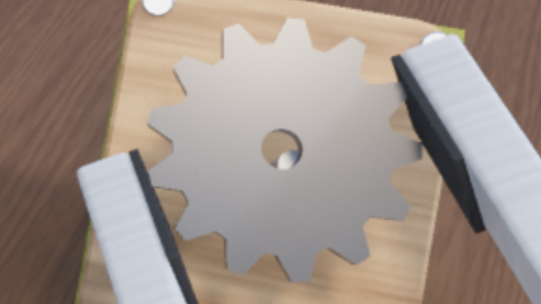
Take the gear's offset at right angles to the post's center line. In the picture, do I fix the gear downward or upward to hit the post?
Fix it downward in the picture.

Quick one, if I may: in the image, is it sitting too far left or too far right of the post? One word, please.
left
